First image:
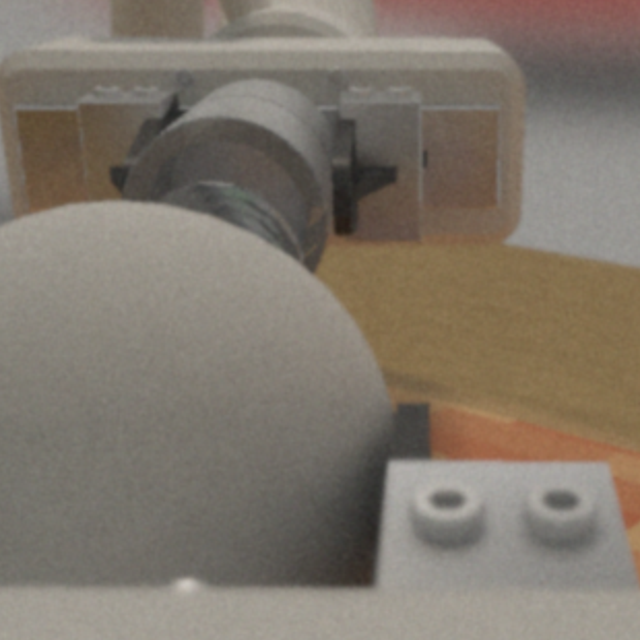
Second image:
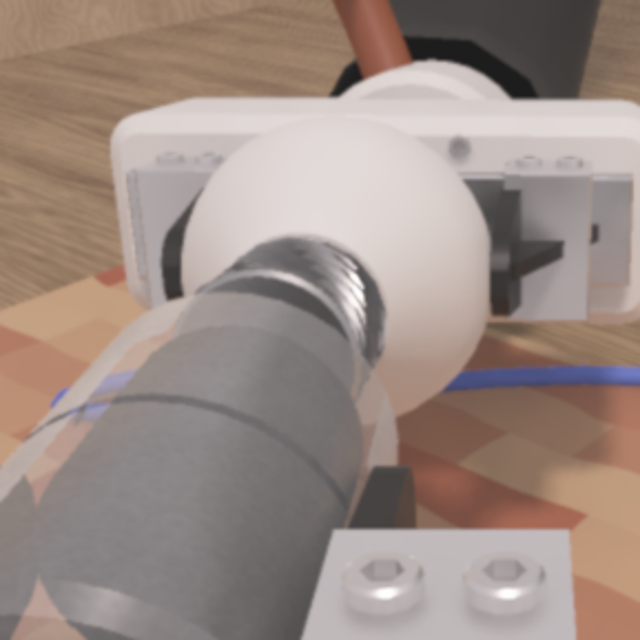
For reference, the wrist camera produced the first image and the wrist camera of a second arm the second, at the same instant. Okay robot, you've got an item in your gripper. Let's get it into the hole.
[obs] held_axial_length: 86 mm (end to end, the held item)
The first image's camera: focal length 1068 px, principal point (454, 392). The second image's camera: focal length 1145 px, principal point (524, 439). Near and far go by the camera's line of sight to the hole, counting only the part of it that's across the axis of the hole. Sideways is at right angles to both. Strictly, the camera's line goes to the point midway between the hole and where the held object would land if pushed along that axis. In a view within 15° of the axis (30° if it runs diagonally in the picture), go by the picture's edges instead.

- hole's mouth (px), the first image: (225, 221)
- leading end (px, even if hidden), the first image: (220, 261)
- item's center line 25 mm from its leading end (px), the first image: (191, 332)
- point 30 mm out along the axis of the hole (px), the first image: (197, 269)
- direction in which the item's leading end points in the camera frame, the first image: [-0.04, -0.48, 0.88]
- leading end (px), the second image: (265, 364)
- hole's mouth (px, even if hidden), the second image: (243, 438)
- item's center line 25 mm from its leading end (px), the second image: (303, 318)
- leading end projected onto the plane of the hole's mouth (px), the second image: (223, 443)
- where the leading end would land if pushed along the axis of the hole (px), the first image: (239, 224)
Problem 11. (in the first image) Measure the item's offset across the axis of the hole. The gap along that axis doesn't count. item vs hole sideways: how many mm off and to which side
2.3 mm, right
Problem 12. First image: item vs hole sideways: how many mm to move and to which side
2.3 mm, left
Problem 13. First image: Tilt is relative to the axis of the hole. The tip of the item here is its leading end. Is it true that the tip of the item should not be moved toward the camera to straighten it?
Yes
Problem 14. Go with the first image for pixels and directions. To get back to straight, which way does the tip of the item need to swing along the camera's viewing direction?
Away from the camera
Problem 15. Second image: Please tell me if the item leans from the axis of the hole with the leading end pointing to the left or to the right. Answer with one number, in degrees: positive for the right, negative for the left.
-4.2
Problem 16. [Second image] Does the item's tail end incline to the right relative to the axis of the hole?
yes
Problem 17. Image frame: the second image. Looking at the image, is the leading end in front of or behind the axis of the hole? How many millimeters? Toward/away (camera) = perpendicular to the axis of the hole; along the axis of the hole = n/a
1.7 mm behind
